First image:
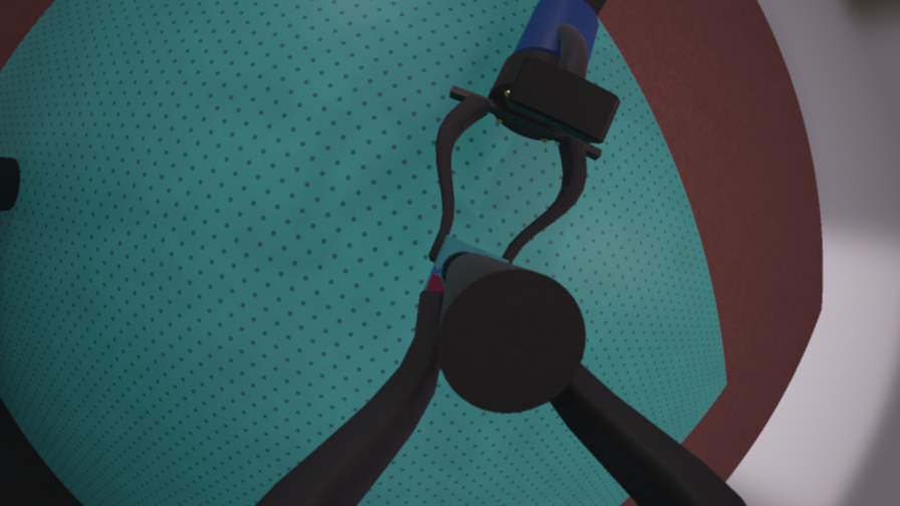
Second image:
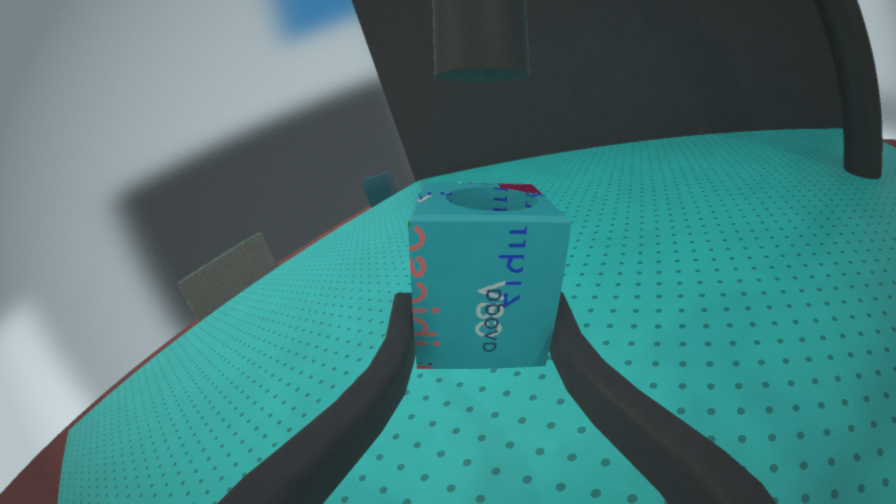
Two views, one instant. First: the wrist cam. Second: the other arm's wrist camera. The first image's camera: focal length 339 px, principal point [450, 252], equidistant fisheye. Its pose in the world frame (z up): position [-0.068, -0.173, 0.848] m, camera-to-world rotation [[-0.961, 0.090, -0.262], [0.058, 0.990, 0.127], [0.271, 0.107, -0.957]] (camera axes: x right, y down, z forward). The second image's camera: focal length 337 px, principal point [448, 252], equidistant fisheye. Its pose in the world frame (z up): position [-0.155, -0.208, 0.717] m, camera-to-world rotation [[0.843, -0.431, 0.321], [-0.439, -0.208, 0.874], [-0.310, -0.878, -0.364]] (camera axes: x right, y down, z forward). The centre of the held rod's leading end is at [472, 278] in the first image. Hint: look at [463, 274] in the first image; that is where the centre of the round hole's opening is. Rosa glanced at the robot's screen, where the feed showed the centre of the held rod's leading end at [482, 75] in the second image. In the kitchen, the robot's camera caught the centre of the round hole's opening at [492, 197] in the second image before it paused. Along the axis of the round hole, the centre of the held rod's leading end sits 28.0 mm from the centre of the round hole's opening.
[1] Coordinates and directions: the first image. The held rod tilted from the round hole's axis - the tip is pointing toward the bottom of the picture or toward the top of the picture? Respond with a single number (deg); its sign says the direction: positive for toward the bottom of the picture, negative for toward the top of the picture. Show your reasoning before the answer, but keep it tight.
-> Tip at [472, 278]
50 mm back along its center line: [484, 298]
If it were straight, that would be at [483, 286]
The difference has a component of 12.3 px toward the bottom of the picture
At about 4.02 px/mm, that's 12.3 / 4.02 = 3.1 mm
Its rear end leans asin(3.1 / 50) = 4° that way, so its tip points toward the top of the picture
Answer: -4
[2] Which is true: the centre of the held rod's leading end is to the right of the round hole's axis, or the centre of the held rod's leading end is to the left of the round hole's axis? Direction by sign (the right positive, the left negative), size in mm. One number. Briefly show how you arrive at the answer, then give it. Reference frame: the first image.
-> Tip at [472, 278], round hole at [463, 274]
Gap along the axis ≈ 28.0 mm
Pushed straight in, it lands at [468, 276]
Its miss has a component of 5.5 px to the right
Scale that way ≈ 2.1 px/mm
Offset = 5.5 / 2.1 = 2.6 mm
Answer: +2.6
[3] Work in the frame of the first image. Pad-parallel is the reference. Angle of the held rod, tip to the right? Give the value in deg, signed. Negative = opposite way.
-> 0
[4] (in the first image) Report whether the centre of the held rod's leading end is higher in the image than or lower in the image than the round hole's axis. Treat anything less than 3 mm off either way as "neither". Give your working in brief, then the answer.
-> Tip at [472, 278], round hole at [463, 274]
Gap along the axis ≈ 28.0 mm
Pushed straight in, it lands at [468, 276]
Its miss has a component of 2.4 px toward the bottom of the picture
Scale that way ≈ 2.1 px/mm
Offset = 2.4 / 2.1 = 1.1 mm
Answer: neither
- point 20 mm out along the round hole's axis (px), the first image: [464, 275]
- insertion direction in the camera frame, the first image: [0.01, 0.04, 1.00]
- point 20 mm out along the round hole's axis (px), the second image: [494, 111]
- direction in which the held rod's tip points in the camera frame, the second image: [0.03, 0.93, 0.35]
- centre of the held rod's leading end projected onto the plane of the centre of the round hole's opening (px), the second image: [479, 197]
